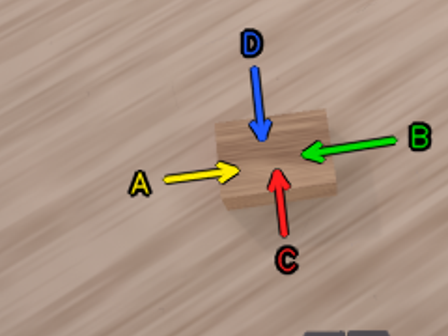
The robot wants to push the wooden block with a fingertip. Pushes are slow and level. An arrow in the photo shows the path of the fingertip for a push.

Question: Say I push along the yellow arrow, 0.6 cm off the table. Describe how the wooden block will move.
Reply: It slides along with almost no turn.
